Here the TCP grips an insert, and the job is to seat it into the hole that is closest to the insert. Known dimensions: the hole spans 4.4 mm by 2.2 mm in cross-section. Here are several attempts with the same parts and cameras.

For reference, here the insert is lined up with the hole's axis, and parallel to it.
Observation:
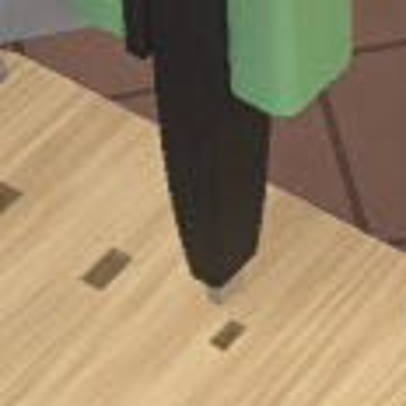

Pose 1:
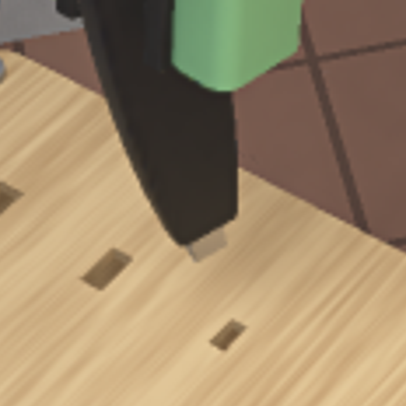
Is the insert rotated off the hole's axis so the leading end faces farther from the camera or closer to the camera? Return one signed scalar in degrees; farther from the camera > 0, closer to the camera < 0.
+5

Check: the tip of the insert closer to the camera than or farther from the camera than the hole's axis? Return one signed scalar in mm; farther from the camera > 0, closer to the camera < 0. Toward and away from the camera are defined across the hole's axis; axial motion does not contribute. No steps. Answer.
+1.6

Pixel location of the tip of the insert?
(207, 249)

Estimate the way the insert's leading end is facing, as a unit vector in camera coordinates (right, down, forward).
[0.03, 0.60, 0.80]

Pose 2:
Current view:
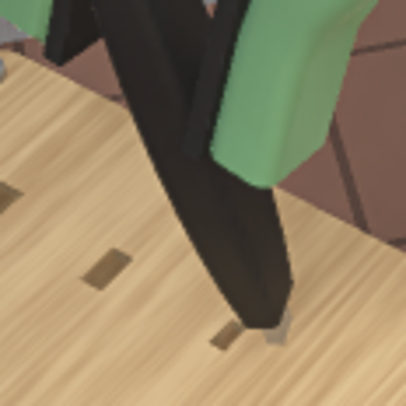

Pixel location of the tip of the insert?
(280, 332)

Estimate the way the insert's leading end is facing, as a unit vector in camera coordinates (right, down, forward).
[0.17, 0.65, 0.74]

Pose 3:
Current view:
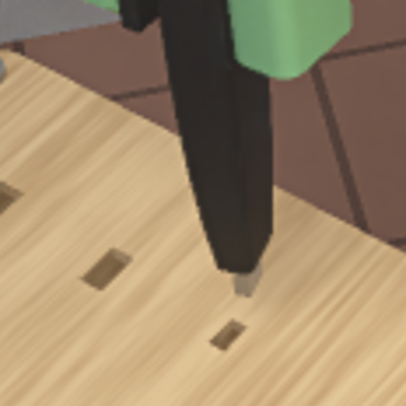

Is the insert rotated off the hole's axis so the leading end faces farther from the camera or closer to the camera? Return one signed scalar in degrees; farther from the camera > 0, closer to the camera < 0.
-5

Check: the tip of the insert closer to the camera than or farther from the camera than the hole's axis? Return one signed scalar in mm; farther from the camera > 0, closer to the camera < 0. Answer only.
+2.8

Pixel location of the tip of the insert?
(249, 284)

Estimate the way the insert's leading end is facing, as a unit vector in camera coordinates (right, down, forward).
[0.02, 0.73, 0.69]

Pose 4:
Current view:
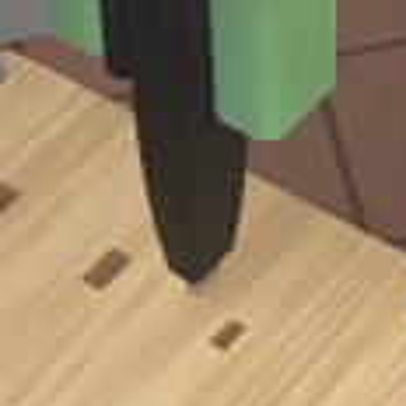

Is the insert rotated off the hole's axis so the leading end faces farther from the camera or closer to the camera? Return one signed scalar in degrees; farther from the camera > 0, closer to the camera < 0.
+6

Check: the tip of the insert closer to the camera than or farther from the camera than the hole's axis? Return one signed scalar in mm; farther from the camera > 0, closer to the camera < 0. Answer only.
+3.1

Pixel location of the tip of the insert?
(203, 283)

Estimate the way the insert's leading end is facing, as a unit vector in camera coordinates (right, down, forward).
[-0.08, 0.59, 0.80]

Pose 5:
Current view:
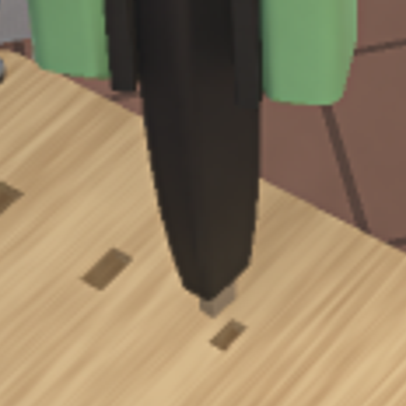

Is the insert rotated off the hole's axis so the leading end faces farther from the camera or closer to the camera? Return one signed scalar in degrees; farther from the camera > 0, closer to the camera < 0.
+1

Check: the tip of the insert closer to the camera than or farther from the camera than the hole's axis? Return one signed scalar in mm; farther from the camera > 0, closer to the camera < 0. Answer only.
-0.6

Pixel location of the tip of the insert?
(218, 304)

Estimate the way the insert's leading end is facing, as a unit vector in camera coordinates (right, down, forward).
[-0.05, 0.66, 0.75]

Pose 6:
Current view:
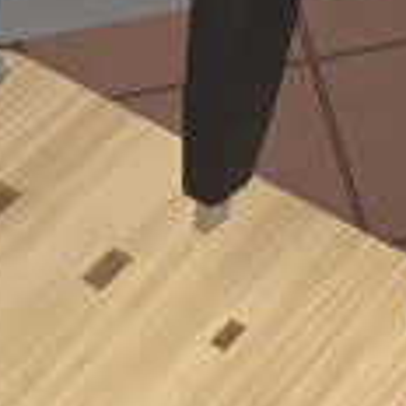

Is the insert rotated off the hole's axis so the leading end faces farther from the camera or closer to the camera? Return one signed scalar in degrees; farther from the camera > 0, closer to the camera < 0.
-8

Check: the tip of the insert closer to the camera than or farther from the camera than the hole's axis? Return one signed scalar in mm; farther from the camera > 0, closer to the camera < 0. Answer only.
+1.0

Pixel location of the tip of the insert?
(210, 224)

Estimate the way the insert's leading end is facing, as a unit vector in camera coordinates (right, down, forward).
[-0.21, 0.77, 0.61]

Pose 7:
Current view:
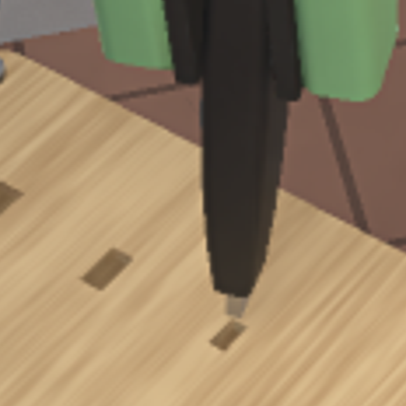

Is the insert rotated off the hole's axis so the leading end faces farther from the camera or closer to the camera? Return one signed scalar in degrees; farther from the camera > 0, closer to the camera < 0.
-2

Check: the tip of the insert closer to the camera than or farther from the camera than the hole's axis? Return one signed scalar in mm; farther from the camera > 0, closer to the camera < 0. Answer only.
+1.7

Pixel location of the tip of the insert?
(238, 305)

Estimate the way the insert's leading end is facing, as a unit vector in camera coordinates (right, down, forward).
[-0.12, 0.70, 0.70]
